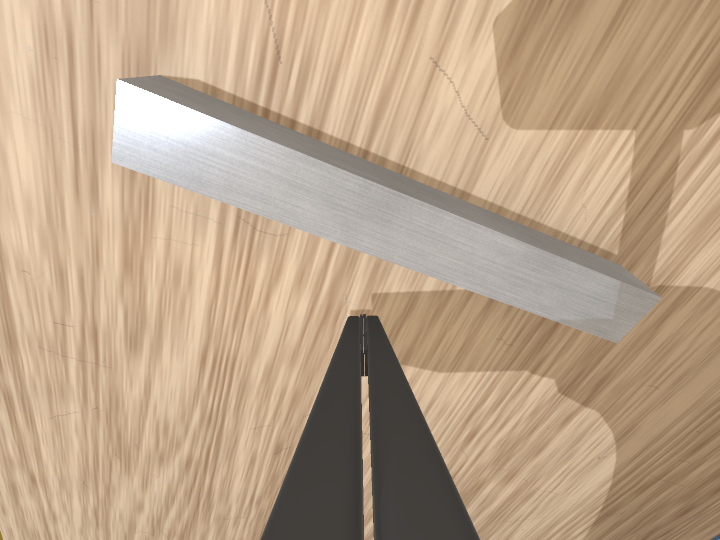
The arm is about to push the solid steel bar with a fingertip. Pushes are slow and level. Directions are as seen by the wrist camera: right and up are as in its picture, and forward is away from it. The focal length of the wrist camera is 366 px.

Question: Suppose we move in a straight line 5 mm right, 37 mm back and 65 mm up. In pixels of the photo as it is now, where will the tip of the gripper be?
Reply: (378, 157)

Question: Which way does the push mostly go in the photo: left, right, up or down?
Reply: up

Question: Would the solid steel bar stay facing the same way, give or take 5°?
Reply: No

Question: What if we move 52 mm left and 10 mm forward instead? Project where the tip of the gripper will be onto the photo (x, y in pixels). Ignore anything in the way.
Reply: (254, 323)

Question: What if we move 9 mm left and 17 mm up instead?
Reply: (342, 288)

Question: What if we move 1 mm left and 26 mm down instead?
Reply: (359, 385)

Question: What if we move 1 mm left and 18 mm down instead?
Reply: (361, 366)

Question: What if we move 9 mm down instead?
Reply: (363, 347)
